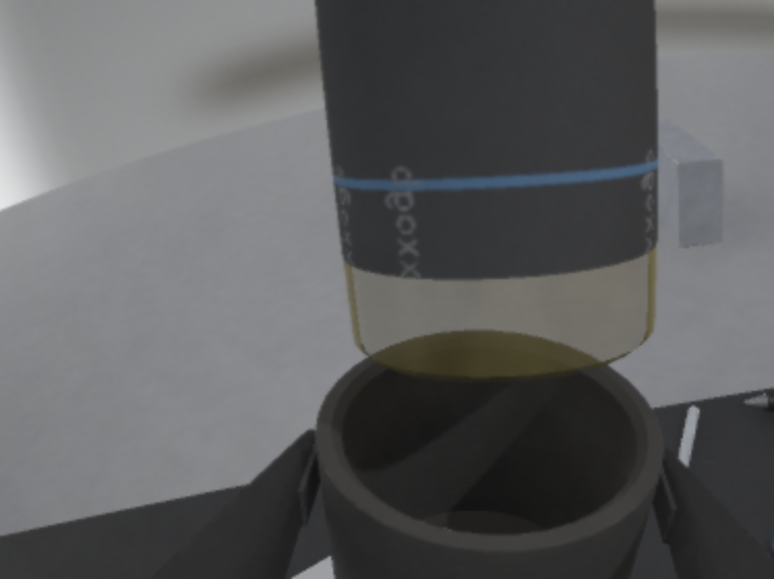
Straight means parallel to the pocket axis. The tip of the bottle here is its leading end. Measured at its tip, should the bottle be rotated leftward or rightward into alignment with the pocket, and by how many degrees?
Leftward, 7°
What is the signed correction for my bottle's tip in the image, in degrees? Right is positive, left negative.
-7°
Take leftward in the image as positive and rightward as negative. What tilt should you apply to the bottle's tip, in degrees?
7°
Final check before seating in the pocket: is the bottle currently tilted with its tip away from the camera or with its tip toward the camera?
It is tilted with its tip 12° toward the camera.
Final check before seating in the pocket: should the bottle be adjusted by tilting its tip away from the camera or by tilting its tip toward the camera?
It should be adjusted by tilting its tip 12° away from the camera.
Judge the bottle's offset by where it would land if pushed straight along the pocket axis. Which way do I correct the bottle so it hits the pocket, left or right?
left
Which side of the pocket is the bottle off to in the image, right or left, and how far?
Right, 1.3 mm
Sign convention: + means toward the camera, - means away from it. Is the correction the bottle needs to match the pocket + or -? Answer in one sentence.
The correction is +.
